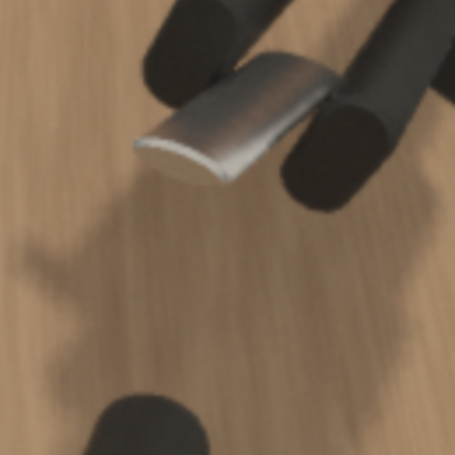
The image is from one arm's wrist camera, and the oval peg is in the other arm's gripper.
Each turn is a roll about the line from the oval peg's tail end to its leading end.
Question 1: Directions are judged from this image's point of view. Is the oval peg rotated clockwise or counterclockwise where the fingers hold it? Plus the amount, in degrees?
30 degrees counterclockwise
